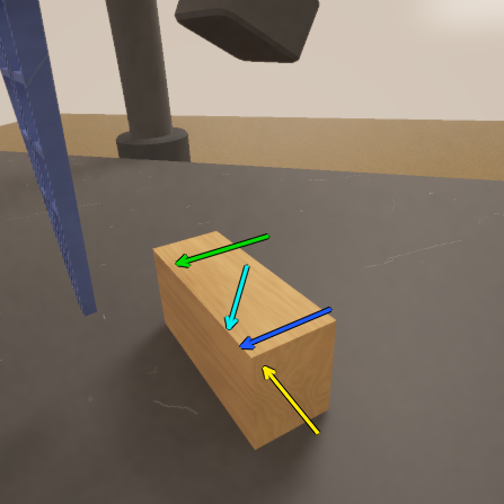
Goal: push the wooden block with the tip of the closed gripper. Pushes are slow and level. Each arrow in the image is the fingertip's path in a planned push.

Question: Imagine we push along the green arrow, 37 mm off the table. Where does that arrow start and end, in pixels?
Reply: From (267, 236) to (178, 263)

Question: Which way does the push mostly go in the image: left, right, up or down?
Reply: left

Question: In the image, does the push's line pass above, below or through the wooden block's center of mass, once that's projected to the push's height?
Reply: Above it

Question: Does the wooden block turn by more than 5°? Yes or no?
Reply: Yes
